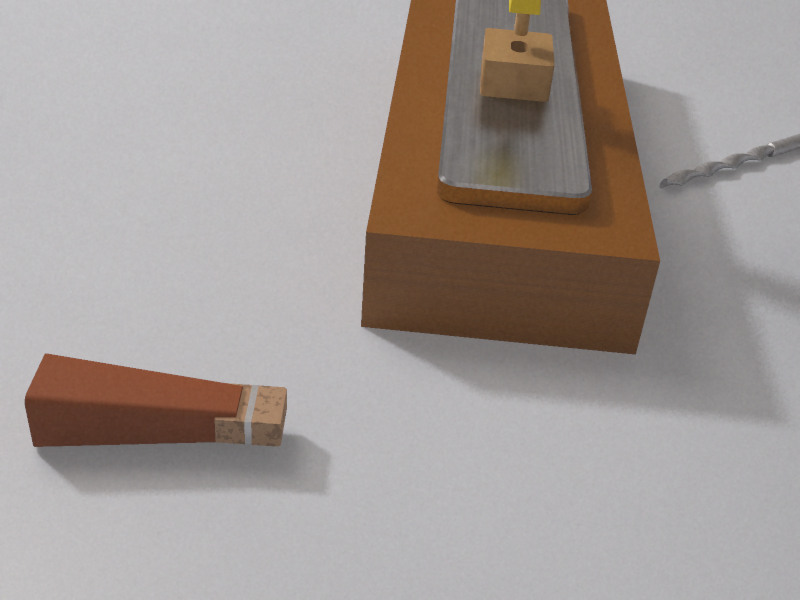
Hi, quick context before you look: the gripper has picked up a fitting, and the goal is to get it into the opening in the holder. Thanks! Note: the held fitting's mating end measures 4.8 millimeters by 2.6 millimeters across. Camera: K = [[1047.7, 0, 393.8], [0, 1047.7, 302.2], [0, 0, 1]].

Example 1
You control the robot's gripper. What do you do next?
It's lined up and straight, so guide it straight in.

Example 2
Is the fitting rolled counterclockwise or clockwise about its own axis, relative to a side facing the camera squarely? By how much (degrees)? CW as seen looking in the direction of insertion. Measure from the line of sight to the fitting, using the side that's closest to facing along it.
3.8° counterclockwise
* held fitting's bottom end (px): (520, 31)
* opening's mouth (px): (519, 46)
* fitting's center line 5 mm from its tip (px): (524, 6)
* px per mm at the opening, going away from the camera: 2.1
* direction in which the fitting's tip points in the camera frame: [-0.06, 0.79, 0.61]
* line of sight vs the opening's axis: 67.1°
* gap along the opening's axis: 3 mm
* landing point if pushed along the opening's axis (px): (518, 46)
